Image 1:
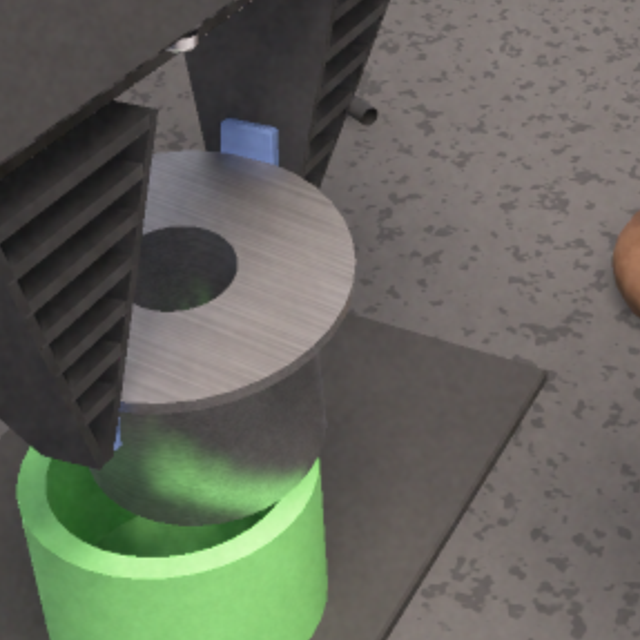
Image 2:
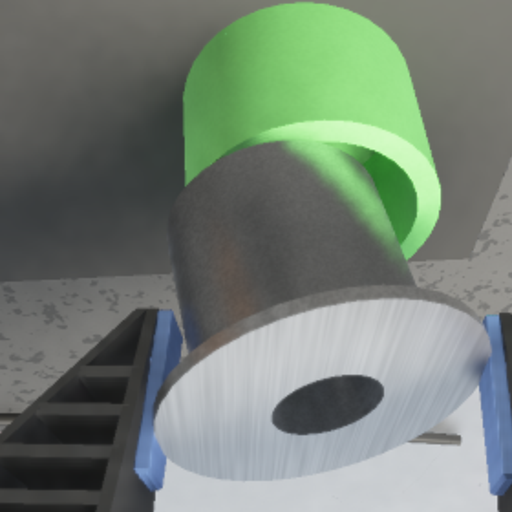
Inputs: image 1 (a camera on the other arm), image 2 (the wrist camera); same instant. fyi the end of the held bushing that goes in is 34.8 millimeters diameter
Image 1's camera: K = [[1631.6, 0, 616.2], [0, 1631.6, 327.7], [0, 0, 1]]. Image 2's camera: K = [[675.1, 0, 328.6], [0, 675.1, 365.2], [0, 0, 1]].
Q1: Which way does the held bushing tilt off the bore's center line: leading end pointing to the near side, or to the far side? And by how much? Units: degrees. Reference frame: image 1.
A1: far side, 8 deg
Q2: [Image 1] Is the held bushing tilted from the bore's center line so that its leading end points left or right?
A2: right
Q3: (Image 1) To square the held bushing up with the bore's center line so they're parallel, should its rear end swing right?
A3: yes
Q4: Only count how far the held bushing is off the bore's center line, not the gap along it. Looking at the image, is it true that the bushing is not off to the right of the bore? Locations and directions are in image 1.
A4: No
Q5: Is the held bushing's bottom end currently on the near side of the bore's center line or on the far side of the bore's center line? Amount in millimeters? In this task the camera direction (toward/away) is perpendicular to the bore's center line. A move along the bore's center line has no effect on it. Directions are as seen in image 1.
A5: far side, 4 mm
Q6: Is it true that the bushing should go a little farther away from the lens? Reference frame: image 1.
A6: No
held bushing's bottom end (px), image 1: [207, 430]
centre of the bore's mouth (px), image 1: [170, 468]
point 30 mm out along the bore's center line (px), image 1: [147, 307]
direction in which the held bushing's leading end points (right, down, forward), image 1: [-0.06, 0.68, 0.73]
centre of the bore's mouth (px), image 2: [315, 222]
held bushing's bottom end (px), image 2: [275, 227]
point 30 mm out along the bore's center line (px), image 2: [338, 378]
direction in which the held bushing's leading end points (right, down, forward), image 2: [-0.26, -0.83, 0.50]
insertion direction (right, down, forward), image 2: [-0.12, -0.87, 0.48]
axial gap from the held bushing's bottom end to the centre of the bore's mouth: 3 mm
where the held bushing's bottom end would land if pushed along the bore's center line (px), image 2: [274, 215]
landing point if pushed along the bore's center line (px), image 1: [208, 442]
